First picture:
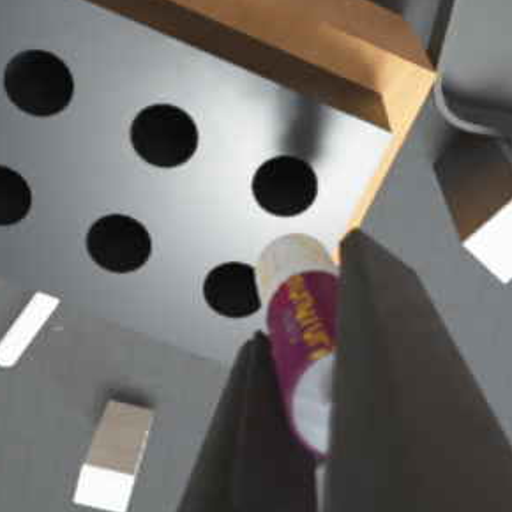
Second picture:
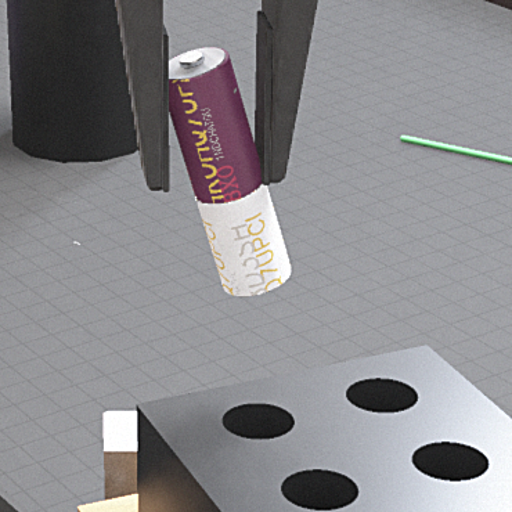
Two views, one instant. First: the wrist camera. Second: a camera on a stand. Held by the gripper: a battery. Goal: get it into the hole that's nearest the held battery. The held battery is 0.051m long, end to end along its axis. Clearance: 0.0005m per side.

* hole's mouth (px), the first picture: [285, 186]
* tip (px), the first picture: [294, 270]
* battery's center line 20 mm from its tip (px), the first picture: [310, 309]
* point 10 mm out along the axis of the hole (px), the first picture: [282, 206]
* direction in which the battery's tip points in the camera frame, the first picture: [-0.16, -0.07, 0.99]
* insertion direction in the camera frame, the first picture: [0.00, -0.28, 0.96]
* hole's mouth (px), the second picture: [258, 421]
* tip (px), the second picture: [257, 278]
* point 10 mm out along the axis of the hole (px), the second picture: [259, 380]
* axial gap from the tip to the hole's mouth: 31.7 mm
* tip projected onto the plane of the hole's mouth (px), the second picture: [254, 411]
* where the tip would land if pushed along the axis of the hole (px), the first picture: [299, 196]

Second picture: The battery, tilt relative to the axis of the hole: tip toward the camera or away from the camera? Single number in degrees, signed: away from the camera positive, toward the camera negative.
4

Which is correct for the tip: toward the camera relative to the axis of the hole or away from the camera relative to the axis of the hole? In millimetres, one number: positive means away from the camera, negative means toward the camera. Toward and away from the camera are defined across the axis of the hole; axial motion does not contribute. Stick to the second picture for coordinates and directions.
3.9

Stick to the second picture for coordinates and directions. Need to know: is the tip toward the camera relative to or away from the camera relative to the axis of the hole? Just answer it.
away

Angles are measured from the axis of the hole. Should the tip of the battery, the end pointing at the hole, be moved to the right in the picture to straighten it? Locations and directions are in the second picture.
No

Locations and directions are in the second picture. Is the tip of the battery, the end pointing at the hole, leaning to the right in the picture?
Yes

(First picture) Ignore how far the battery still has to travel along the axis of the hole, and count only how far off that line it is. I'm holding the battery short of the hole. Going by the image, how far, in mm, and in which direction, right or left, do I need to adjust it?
3.4 mm, left

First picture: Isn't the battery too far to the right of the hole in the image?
Yes
